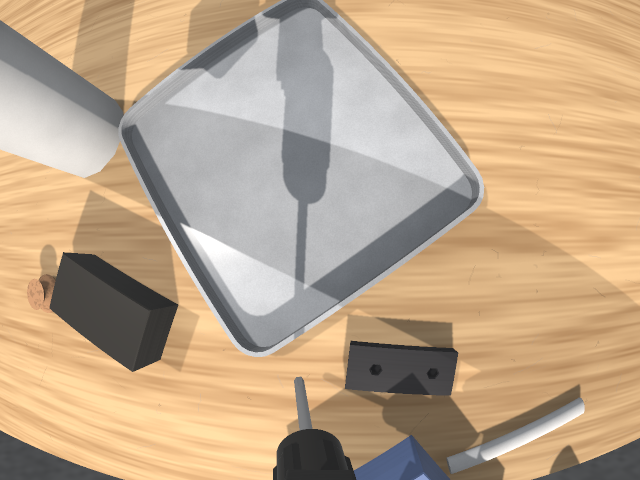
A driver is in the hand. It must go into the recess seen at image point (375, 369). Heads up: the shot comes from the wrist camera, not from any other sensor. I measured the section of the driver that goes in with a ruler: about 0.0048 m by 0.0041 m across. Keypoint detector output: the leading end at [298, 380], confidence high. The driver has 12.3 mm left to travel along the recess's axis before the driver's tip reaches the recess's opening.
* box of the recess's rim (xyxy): [370, 364, 381, 374]
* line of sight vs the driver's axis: 27°
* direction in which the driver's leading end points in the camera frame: [-0.12, -0.06, 0.99]
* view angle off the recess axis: 17°
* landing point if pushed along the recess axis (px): [302, 372]
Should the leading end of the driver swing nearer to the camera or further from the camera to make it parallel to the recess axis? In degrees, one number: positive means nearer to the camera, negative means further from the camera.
-6
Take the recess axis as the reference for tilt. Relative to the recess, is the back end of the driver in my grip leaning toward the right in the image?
Yes
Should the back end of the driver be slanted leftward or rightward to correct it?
It should be slanted leftward.
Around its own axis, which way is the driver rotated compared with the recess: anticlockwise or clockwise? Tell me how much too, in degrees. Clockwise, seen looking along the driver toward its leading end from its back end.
anticlockwise, 5°
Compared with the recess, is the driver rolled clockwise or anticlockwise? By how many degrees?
anticlockwise, 5°
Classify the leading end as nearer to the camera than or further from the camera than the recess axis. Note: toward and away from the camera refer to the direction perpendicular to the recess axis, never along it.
further
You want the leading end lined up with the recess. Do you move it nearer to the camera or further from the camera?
nearer
